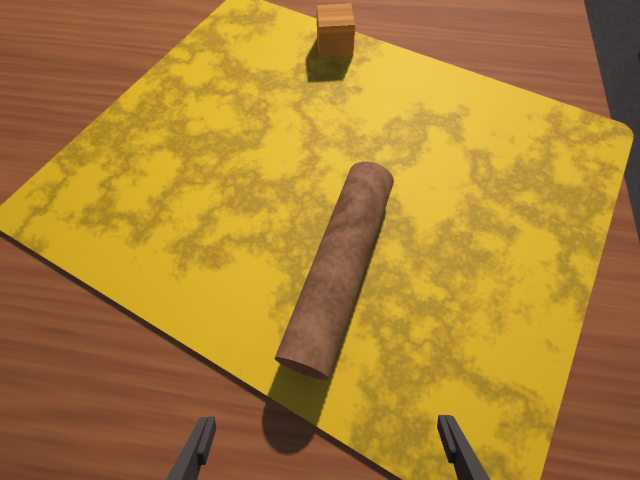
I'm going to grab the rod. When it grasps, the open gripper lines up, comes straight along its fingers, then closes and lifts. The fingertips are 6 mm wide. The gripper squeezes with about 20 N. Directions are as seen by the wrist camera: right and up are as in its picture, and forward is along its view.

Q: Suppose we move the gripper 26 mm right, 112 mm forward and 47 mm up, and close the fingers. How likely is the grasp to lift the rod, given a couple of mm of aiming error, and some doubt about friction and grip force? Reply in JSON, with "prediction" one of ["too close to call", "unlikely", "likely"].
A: {"prediction": "too close to call"}
